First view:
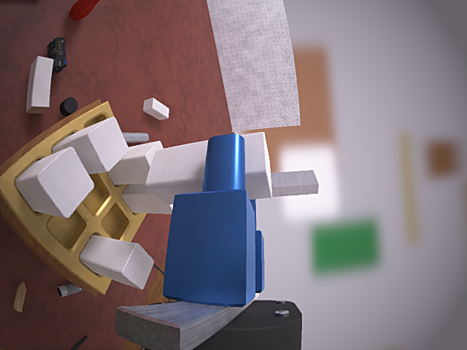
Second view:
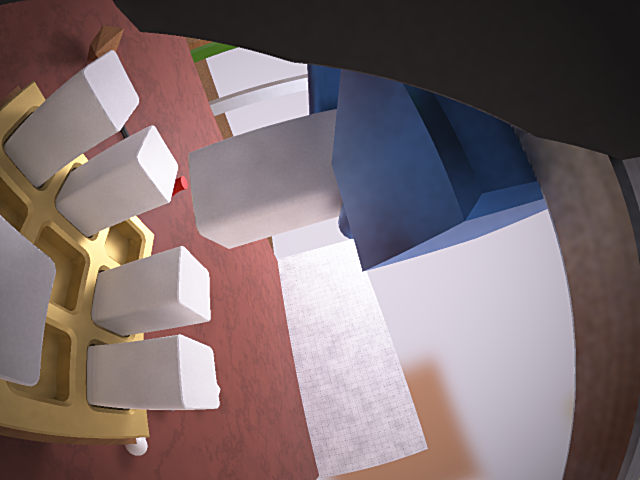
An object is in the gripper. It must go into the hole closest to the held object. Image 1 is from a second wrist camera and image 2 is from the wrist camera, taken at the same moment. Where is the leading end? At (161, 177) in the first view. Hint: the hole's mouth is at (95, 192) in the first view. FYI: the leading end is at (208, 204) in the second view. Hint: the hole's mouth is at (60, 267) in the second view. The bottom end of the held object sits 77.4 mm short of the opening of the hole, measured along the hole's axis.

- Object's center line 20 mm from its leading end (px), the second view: (266, 185)
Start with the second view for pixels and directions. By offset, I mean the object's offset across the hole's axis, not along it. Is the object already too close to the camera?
No
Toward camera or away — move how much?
8 mm toward the camera.
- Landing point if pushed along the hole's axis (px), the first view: (93, 183)
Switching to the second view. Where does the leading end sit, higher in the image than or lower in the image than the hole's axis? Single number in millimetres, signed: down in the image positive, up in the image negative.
-2
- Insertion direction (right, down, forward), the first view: [-0.97, 0.07, 0.23]
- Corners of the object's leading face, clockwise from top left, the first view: (155, 149), (175, 171), (168, 204), (144, 186)
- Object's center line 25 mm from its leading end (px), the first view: (196, 173)
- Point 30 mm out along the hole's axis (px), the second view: (98, 251)
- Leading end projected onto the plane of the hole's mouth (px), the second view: (69, 258)
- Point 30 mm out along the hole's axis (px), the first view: (116, 191)
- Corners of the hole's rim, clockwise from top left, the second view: (47, 221), (89, 256), (77, 313), (25, 282)
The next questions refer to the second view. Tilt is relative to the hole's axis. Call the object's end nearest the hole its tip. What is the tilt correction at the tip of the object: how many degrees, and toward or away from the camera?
1.8° away from the camera
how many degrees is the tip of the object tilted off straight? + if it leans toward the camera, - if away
+1.8°
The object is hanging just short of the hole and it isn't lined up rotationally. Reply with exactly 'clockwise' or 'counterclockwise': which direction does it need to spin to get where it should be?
clockwise
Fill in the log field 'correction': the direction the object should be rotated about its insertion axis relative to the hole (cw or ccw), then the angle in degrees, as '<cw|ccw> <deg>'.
cw 22.7
